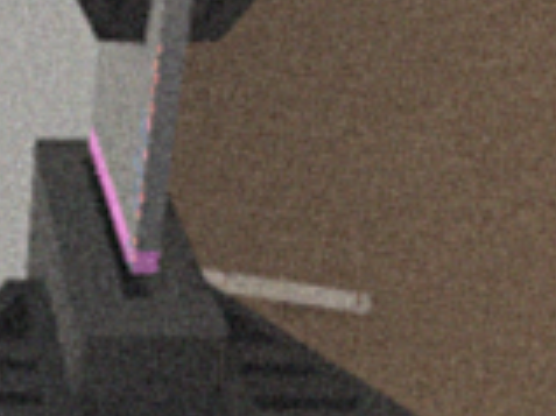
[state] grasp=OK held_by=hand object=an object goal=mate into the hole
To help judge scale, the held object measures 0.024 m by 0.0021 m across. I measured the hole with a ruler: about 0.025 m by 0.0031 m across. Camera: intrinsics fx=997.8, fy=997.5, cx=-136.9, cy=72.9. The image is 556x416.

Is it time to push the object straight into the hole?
Yes. It's lined up and straight, so guide it straight in.
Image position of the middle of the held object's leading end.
(119, 201)
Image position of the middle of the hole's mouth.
(116, 221)
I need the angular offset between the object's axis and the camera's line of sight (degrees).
58
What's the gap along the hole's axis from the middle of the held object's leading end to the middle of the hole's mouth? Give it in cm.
0.24 cm
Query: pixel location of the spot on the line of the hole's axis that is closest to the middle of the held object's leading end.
(119, 201)
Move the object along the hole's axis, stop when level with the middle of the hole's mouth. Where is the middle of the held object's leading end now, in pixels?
(116, 221)
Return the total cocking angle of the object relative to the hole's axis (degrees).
0
